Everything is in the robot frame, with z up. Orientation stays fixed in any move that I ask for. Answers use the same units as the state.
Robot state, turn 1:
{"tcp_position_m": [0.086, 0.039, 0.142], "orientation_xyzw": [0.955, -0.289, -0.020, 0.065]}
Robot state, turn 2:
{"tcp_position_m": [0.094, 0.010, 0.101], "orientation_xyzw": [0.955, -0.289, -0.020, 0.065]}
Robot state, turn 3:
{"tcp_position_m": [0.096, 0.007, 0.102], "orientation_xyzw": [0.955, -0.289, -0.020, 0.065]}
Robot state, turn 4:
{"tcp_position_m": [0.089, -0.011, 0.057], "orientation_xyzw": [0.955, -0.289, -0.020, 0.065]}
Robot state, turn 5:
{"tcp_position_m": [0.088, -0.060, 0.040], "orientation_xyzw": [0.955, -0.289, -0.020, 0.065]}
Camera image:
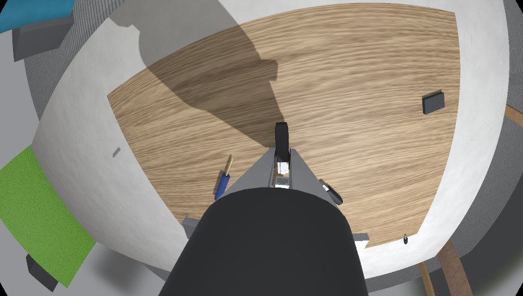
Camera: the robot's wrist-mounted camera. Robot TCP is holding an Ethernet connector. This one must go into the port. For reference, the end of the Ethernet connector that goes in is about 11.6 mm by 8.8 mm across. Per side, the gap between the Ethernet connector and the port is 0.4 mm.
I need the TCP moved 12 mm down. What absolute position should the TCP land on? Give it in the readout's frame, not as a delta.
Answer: [0.088, -0.060, 0.028]
